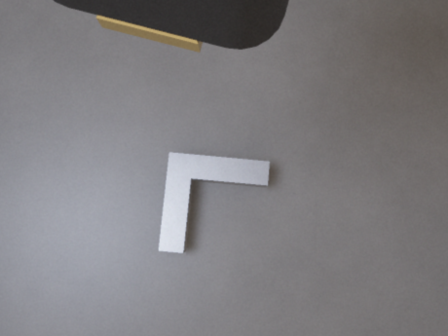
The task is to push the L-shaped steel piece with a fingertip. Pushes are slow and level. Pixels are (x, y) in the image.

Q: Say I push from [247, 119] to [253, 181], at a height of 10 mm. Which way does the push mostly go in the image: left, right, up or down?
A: down

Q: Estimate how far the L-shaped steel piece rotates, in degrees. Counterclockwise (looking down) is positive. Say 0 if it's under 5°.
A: -22
